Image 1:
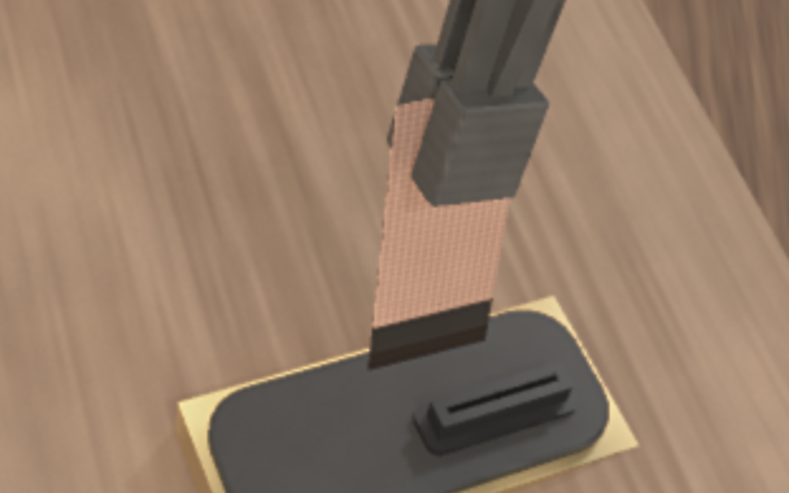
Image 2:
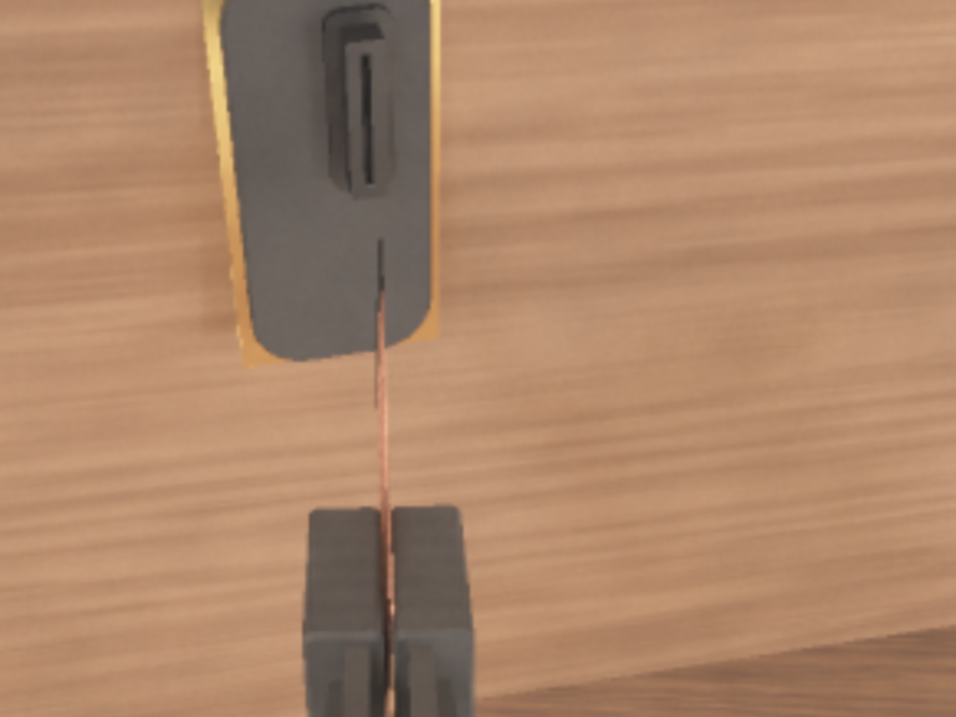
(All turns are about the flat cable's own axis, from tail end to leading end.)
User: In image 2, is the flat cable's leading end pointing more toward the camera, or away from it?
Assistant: away
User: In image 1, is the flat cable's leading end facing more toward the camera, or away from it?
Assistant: away
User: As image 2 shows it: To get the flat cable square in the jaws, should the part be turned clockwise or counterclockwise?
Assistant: counterclockwise
